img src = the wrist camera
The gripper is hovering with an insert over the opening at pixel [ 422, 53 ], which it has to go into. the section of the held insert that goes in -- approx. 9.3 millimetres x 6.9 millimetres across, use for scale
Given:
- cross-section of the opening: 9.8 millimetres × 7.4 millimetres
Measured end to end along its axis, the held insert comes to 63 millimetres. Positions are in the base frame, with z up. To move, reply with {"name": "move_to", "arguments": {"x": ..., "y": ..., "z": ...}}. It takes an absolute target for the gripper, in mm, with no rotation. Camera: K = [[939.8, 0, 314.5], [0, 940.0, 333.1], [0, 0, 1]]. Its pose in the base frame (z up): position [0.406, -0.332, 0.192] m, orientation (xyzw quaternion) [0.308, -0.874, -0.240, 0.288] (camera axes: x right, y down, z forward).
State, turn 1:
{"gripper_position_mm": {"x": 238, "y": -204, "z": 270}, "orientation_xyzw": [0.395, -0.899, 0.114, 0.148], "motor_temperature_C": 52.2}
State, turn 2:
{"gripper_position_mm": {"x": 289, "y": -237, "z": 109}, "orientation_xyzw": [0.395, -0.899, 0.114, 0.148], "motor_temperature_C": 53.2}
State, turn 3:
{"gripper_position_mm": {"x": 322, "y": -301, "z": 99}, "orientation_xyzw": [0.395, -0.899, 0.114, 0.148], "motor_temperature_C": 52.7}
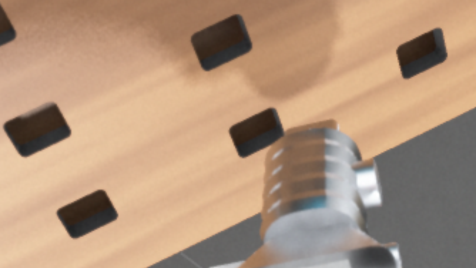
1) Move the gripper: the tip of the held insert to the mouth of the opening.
{"name": "move_to", "arguments": {"x": 306, "y": -325, "z": 82}}
